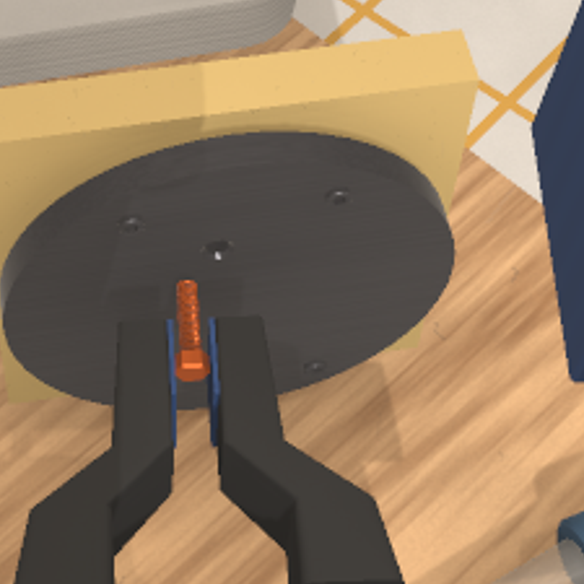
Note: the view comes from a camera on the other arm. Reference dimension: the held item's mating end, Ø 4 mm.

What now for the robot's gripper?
Tilt the held item's back end 6.7° to the right, pivoting on its leading end. Shift the held item 7 mm to the right and 6 mm nearer to the camera. Then guide it straight in.
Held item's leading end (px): (186,284)
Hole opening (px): (217,250)
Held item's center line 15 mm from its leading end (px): (190,355)
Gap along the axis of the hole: 2 mm
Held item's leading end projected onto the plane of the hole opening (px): (184,274)
